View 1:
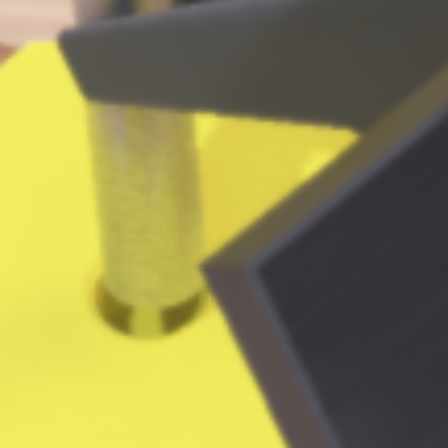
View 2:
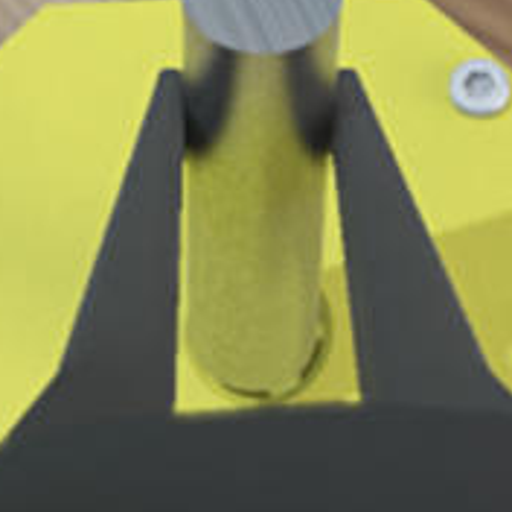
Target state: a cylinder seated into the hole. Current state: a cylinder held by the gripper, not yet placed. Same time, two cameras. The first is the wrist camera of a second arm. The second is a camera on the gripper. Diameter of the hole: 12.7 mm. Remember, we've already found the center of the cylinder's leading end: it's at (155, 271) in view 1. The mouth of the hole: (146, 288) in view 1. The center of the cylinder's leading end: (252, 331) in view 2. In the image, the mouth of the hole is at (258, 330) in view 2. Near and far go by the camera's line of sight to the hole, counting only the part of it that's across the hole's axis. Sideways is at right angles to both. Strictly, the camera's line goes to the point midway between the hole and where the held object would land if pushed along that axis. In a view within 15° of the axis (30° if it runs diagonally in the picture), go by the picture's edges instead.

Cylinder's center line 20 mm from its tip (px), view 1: (142, 140)
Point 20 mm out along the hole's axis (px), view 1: (143, 193)
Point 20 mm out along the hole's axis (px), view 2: (229, 269)
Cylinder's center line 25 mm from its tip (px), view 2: (256, 190)
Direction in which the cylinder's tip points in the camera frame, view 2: [0.00, 0.67, 0.74]
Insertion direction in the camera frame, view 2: [0.15, 0.49, 0.86]
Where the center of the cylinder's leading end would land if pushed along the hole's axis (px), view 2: (259, 345)
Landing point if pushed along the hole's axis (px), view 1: (155, 295)
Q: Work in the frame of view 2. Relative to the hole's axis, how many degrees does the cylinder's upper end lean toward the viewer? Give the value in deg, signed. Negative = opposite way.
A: -8
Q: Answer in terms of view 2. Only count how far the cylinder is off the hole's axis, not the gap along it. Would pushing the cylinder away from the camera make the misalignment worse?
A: No
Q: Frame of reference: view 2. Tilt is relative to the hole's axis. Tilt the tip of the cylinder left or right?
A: Right
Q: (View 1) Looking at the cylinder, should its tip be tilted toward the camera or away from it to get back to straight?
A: away
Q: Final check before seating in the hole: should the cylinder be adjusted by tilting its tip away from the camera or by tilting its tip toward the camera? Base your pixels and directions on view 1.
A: It should be adjusted by tilting its tip 15° away from the camera.
